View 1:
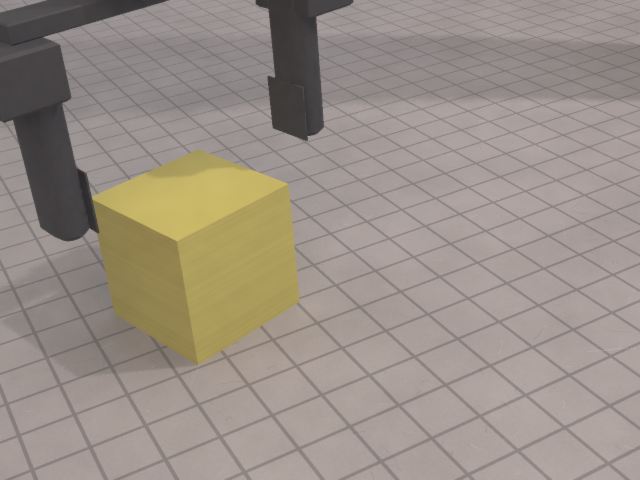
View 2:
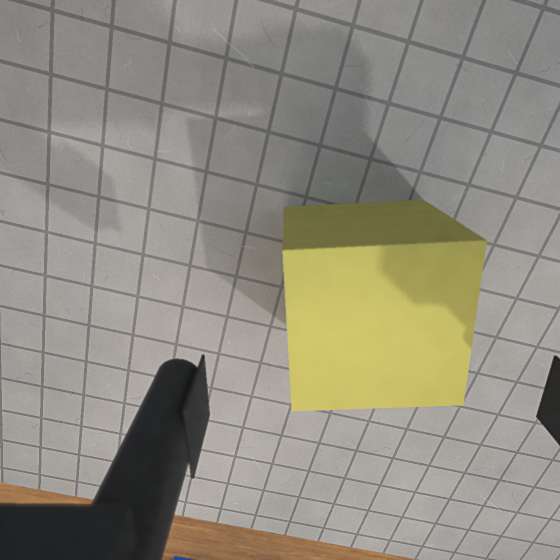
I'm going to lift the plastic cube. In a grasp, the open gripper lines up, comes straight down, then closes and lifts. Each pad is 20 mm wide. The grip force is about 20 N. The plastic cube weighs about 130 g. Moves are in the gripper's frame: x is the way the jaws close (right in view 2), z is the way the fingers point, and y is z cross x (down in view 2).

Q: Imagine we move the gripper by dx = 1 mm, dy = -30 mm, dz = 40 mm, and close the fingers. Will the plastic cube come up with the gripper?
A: Yes.

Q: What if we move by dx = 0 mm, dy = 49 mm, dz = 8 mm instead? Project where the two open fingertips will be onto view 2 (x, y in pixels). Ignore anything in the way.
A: [222, 494] and [493, 496]

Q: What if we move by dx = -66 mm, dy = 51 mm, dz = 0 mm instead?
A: [11, 516] and [291, 519]
